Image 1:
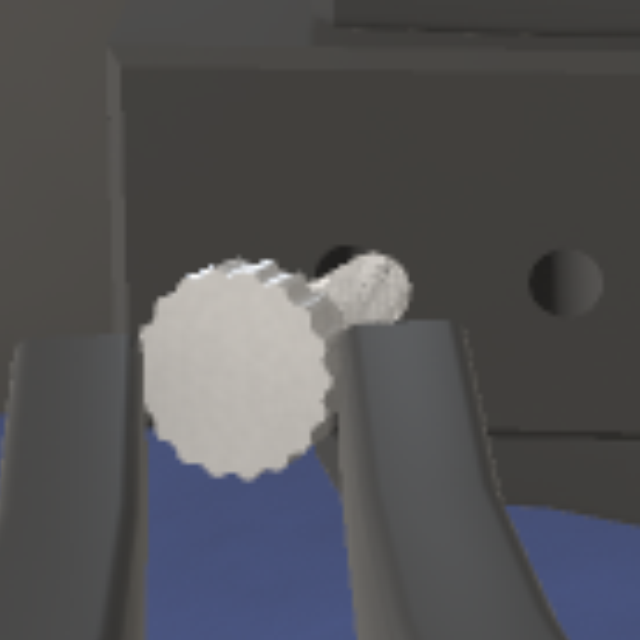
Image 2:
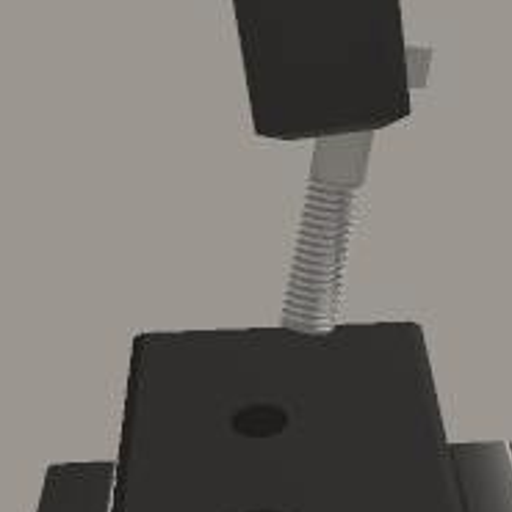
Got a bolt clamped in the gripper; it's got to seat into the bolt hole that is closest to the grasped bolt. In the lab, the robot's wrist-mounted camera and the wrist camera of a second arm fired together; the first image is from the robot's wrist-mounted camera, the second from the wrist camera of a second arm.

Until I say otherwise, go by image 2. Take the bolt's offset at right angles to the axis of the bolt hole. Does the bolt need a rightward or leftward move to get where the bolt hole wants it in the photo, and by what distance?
Leftward, 4.5 mm

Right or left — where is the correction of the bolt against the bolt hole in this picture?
Left

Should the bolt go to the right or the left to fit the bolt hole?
It should go to the left.

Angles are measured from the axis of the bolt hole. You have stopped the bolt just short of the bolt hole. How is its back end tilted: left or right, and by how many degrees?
Right, 12°

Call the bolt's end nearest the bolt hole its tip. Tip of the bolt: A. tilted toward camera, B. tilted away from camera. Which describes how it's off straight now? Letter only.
A

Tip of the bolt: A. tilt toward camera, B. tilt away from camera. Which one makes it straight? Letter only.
B

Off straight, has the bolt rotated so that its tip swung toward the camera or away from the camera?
Toward the camera

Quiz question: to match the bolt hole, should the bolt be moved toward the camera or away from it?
Away from it

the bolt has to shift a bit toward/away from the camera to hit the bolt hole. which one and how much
away, 2.5 mm
